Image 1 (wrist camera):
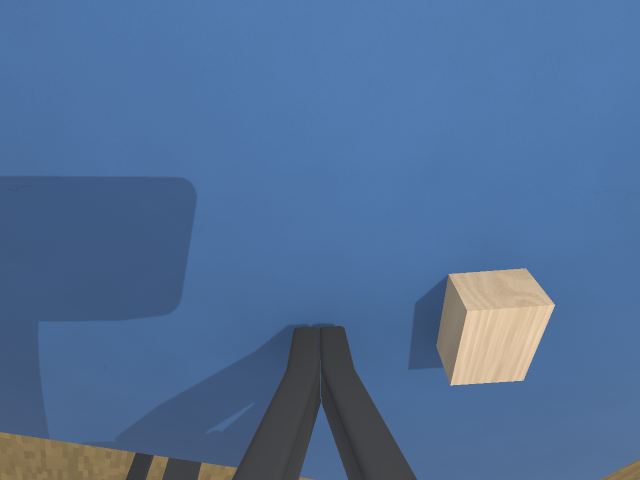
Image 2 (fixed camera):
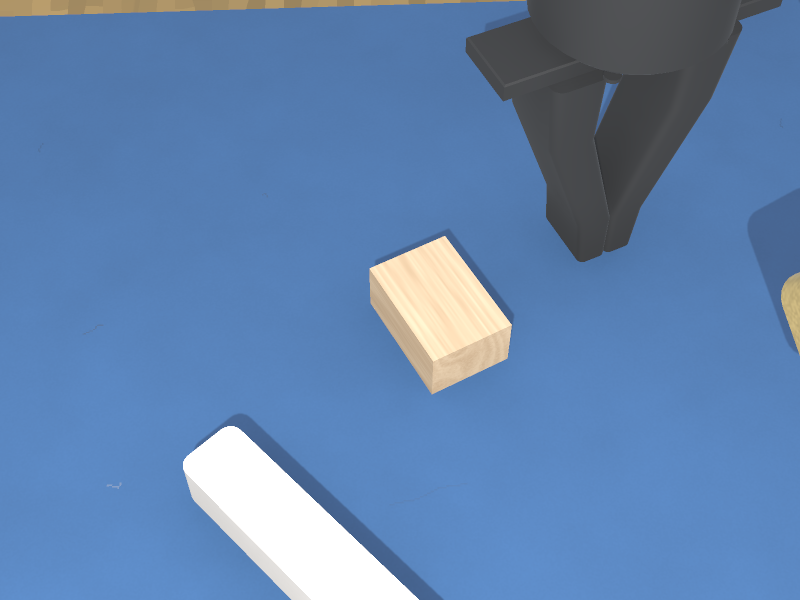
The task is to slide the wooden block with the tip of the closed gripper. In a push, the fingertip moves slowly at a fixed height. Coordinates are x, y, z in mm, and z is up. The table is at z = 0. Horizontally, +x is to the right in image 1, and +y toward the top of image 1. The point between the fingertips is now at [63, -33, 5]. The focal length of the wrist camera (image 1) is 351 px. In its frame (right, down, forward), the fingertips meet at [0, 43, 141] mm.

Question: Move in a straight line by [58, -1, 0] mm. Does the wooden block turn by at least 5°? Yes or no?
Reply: Yes

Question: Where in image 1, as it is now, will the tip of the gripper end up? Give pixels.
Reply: [461, 345]

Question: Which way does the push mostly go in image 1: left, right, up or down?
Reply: right

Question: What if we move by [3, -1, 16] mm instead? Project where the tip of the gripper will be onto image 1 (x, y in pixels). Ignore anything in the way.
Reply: [328, 384]
